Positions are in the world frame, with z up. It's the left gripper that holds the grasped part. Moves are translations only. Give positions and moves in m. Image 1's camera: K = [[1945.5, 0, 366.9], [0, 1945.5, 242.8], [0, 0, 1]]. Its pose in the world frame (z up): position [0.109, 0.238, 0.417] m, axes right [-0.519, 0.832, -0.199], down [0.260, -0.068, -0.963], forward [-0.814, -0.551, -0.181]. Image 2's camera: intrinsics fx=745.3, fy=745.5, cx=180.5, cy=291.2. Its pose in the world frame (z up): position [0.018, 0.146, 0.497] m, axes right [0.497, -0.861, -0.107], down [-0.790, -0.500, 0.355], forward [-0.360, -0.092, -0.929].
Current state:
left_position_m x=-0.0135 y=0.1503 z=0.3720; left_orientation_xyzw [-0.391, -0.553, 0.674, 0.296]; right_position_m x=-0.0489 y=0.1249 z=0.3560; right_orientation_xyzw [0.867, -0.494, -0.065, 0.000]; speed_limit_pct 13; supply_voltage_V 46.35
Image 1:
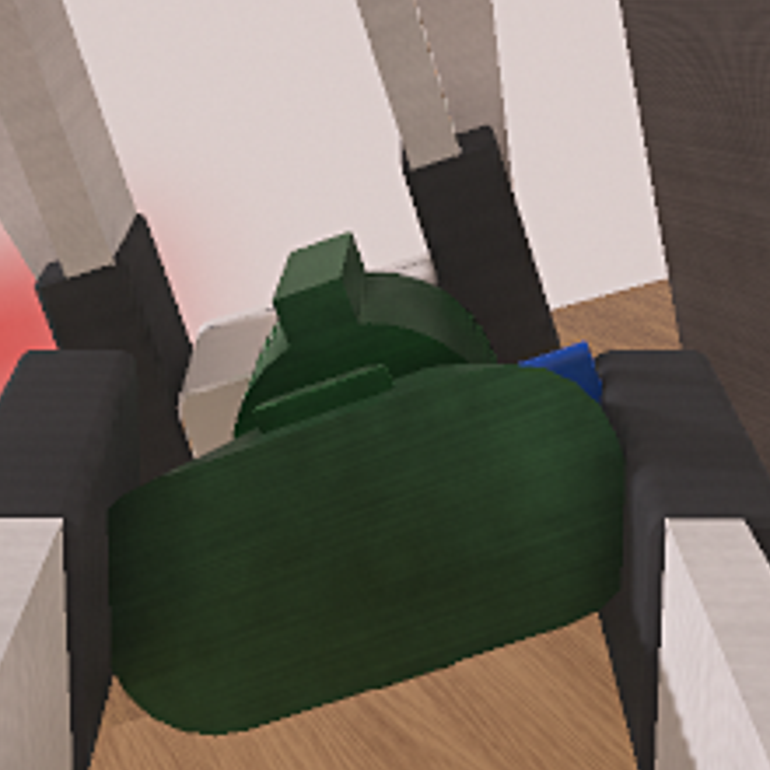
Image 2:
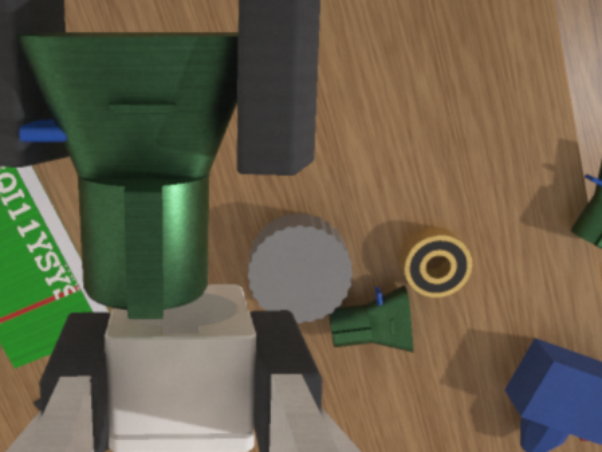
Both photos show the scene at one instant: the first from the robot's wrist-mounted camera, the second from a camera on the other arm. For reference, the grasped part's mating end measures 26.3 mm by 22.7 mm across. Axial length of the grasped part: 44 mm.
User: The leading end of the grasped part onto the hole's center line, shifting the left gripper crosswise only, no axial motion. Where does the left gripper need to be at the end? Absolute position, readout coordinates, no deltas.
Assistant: x=-0.0122 y=0.1458 z=0.3563
